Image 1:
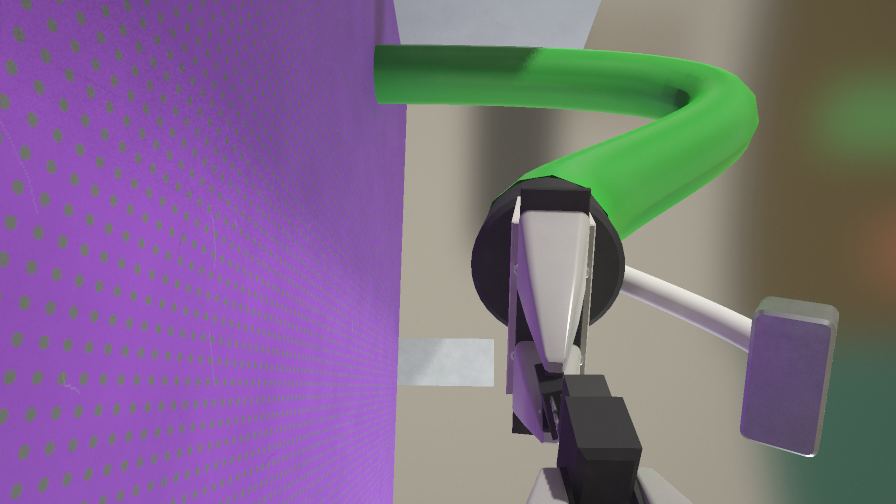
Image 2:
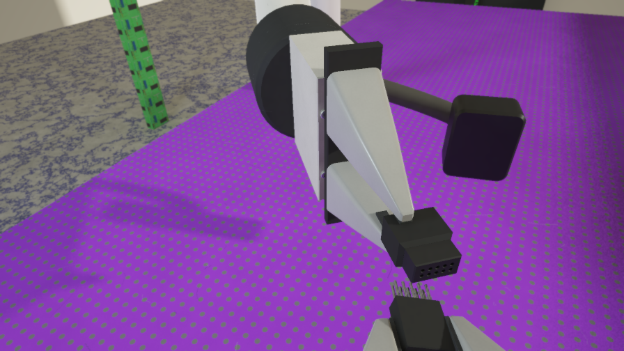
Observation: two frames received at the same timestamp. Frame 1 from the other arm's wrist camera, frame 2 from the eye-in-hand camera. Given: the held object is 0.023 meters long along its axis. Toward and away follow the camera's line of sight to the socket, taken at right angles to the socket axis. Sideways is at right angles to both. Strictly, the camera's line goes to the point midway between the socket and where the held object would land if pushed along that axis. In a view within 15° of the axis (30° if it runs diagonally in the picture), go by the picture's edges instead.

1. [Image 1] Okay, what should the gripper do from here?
Tilt the held object's back end 3.3 deg to the right and 12.3 deg nearer to the camera, pivoting on its leading end. Twist it 13.7 deg anticlockwise, as seen from its back end. Shift the held object 4.8 mm to the right and 9.3 mm nearer to the camera. Then slide it straight in.
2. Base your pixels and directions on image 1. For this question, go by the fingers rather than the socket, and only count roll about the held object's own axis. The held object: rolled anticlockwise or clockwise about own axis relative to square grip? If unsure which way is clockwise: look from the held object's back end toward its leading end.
Clockwise
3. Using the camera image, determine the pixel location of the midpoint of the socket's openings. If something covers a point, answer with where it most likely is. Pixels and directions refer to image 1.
(579, 402)
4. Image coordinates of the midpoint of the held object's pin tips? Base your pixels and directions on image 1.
(564, 429)
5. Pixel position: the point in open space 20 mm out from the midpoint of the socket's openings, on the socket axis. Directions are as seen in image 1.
(564, 347)
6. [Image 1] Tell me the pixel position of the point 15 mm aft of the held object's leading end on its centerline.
(554, 397)
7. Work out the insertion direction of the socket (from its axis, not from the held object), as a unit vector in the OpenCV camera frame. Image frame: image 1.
[-0.01, 0.45, -0.89]
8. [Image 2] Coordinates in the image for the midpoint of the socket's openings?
(437, 270)
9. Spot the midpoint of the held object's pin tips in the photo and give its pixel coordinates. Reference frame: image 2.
(408, 285)
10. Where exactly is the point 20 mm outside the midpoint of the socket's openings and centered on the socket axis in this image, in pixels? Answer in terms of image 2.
(472, 324)
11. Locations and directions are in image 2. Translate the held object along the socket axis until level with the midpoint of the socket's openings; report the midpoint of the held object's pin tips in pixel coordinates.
(406, 280)
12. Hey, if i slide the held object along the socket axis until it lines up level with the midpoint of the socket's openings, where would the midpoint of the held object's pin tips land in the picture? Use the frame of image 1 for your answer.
(566, 435)
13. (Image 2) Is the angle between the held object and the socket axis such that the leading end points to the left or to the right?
Right
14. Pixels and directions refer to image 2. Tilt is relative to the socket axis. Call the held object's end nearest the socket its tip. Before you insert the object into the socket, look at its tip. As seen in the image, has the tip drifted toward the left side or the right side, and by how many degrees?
The right side, 11.1 degrees
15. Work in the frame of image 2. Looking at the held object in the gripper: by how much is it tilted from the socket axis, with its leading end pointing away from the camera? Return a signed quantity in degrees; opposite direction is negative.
6.2
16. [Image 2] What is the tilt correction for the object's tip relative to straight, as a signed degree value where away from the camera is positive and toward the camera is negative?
-6.2°
